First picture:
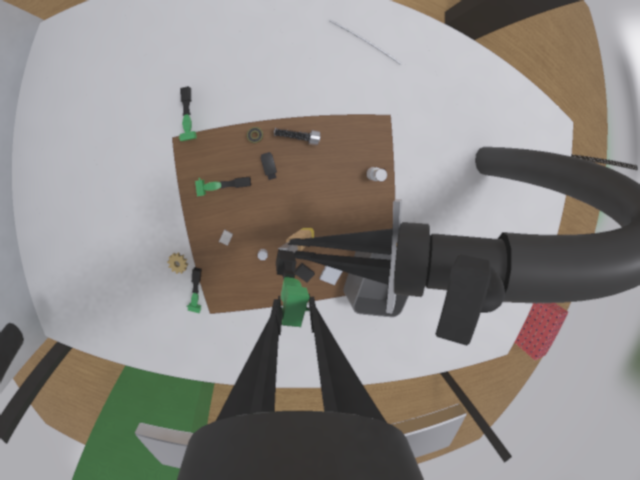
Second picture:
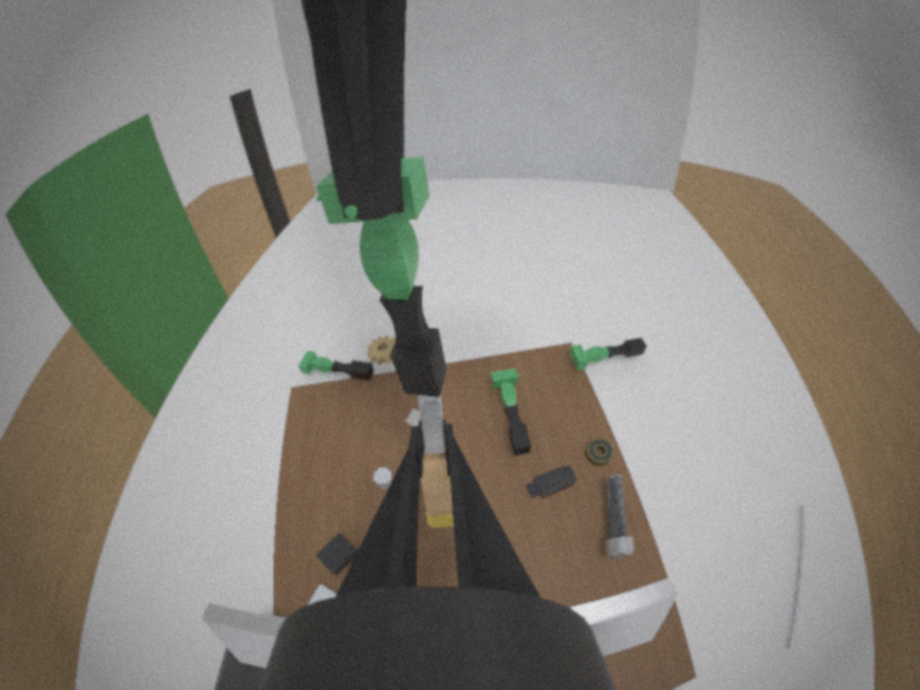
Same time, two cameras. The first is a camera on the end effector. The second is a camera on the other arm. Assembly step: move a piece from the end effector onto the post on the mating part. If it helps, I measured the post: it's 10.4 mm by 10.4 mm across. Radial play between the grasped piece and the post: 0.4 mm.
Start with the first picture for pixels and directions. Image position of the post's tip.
[282, 253]
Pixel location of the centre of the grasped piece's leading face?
[284, 257]
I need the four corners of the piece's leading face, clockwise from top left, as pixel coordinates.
[278, 248], [293, 251], [290, 265], [275, 263]
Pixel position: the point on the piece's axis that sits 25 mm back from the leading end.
[286, 268]
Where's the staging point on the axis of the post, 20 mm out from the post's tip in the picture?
[274, 259]
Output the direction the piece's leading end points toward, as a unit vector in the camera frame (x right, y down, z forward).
[-0.20, -0.33, 0.92]
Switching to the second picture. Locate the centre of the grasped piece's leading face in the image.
[425, 380]
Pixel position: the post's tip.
[429, 395]
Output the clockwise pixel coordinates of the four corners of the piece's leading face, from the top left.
[412, 364], [447, 367], [440, 398], [403, 394]
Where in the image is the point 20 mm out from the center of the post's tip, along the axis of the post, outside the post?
[425, 355]
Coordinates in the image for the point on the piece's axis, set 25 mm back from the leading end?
[414, 341]
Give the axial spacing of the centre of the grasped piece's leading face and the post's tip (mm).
11.4
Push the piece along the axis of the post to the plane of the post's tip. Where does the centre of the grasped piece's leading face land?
[428, 403]
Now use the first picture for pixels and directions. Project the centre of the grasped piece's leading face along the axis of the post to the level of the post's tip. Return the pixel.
[288, 253]
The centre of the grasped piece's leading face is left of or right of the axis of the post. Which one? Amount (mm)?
6.7 mm right
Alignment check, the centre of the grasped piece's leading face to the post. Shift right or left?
left
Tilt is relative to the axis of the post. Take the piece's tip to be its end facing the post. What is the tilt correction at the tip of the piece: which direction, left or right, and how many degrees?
Right, 27°
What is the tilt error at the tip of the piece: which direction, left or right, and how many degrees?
Left, 27°
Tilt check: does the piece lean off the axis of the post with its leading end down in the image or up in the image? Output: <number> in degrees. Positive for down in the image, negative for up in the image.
-4
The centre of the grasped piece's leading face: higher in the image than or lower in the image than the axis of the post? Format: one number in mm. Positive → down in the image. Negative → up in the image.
0.3
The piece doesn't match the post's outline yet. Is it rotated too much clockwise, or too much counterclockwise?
It's rotated too much clockwise.
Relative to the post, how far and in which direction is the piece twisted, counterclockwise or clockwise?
It's twisted 18° clockwise.
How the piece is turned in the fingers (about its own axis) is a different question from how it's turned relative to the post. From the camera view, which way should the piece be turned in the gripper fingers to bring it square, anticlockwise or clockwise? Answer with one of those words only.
anticlockwise
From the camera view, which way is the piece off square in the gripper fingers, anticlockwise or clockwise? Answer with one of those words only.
clockwise
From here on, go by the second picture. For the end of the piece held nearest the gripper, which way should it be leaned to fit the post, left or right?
right
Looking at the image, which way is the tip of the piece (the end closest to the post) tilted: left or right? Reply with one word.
right
